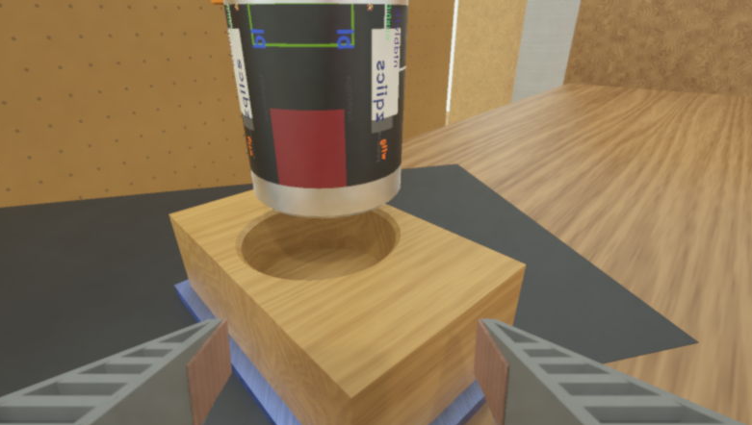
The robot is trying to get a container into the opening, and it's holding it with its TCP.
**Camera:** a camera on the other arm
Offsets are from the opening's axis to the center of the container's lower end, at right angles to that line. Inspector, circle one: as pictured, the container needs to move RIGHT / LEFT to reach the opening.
Left

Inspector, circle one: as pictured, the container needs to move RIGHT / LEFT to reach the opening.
Left

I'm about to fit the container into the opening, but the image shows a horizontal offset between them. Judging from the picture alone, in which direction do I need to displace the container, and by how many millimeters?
Left, 5.6 mm.

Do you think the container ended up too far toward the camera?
No
